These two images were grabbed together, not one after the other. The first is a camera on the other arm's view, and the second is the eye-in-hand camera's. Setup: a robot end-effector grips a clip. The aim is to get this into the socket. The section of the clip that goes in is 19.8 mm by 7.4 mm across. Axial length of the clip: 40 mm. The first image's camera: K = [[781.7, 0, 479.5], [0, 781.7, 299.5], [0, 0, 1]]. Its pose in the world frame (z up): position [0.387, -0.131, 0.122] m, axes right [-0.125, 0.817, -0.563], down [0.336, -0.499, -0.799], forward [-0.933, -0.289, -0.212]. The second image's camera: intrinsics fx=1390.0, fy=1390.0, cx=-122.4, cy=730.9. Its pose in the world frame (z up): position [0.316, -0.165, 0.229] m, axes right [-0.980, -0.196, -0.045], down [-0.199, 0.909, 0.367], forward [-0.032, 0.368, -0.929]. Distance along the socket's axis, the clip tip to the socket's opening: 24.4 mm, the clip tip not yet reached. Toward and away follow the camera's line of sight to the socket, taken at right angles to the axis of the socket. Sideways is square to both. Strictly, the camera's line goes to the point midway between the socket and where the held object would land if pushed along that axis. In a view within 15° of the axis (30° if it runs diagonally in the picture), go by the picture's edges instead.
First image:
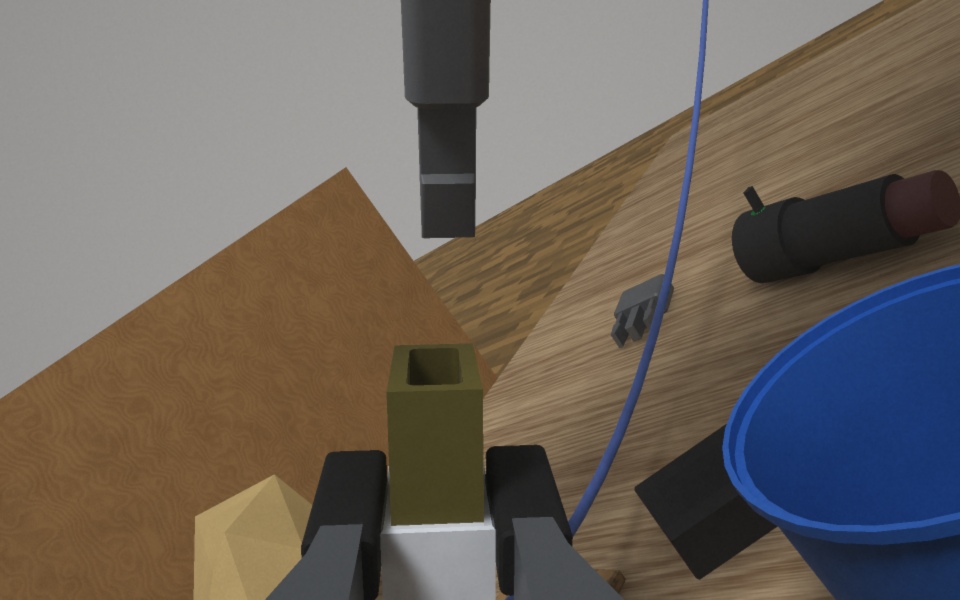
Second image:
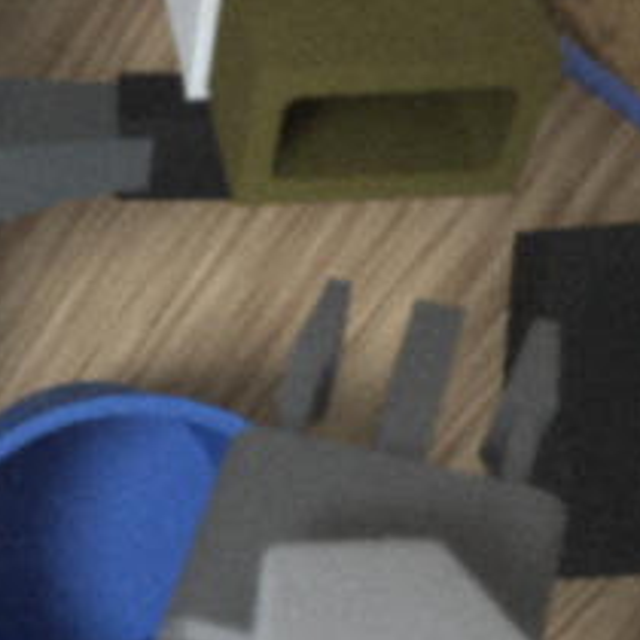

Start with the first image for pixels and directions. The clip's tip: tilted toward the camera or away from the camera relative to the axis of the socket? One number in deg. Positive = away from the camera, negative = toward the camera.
22
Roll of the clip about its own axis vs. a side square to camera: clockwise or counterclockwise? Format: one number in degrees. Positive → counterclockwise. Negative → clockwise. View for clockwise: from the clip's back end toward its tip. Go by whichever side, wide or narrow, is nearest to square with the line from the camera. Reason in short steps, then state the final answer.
Across its tip, its midline runs from (421, 209) to (471, 208)
Square to the camera, that would run from (421, 208) to (471, 208)
So it's rolled about 1° counterclockwise
So: 1
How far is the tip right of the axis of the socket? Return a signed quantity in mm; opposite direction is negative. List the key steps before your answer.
Tip at (446, 208), socket at (434, 365)
Gap along the axis ≈ 24.4 mm
Pushed straight in, it lands at (449, 367)
Its miss has a component of 15.4 px right
Scale that way ≈ 6.46 px/mm
Offset = 15.4 / 6.46 = 2.4 mm
So: 2.4
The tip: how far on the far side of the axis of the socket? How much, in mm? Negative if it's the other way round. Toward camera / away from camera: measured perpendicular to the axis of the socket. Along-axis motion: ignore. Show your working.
The first image: tip at (446, 208), socket at (434, 365)
The second image: tip at (429, 337), socket at (392, 134)
Let g be the gap along the axis, d the offset away from the first image's camera, and s the offset to the right in the first image
s ≈ 2.4 mm
In the first image it looks 23.0 mm out along the axis: 0.96 g + 0.28 d = 23.0
In the second image it looks -2.5 mm across the axis (right is positive): 0.86 d - 0.5 s = -2.5
Solving: g = 24.4 mm, d = -1.5 mm
So: -1.5
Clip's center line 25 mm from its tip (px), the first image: (444, 36)
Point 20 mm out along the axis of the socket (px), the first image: (431, 237)
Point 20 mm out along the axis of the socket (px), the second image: (444, 277)
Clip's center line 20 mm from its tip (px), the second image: (381, 507)
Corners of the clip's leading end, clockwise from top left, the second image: (328, 276), (561, 323), (529, 397), (309, 350)
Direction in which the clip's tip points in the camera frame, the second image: [0.38, -0.77, 0.51]
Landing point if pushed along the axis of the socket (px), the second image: (368, 159)
